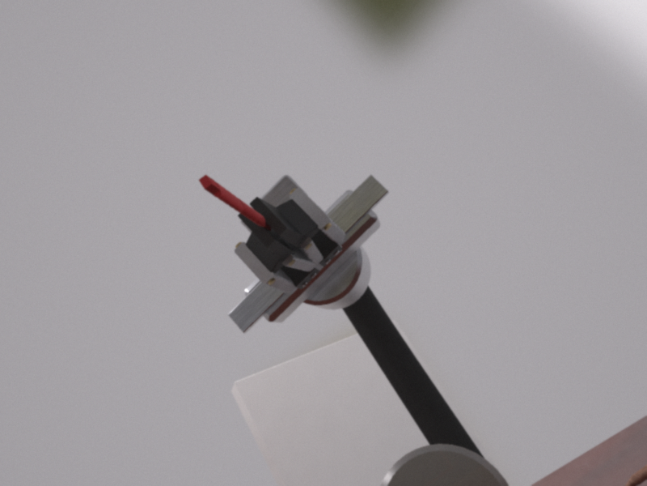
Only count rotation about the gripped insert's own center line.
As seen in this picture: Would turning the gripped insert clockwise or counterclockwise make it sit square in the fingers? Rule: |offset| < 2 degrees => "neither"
counterclockwise
